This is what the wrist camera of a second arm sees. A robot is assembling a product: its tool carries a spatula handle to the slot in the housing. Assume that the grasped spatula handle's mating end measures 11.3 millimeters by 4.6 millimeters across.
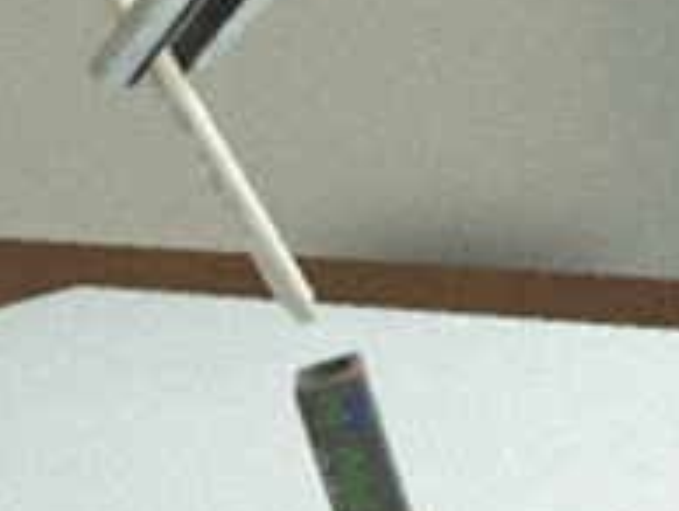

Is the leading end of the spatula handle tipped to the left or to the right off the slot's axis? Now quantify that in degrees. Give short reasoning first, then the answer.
Leading end at [308, 320]
50 mm back along its center line: [155, 60]
If it were straight, that would be at [213, 33]
The difference has a component of 64.2 px to the left
At about 6.08 px/mm, that's 64.2 / 6.08 = 10.6 mm
Its back end leans asin(10.6 / 50) = 12° that way, so its leading end points to the right
Final answer: right, 12 degrees
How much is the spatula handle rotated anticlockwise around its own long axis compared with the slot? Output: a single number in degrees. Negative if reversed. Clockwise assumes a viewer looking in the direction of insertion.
13
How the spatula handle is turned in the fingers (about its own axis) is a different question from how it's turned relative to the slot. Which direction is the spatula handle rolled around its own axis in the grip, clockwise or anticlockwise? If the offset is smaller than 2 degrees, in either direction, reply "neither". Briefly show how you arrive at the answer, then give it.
Across its leading end, its midline runs from [301, 325] to [315, 316]
Square in the fingers, that would run from [303, 324] to [313, 316]
So it's rolled about 33° clockwise
Final answer: clockwise
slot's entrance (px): [326, 369]
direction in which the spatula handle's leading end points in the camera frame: [0.51, 0.86, 0.01]
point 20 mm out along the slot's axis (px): [289, 255]
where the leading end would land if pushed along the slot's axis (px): [325, 370]
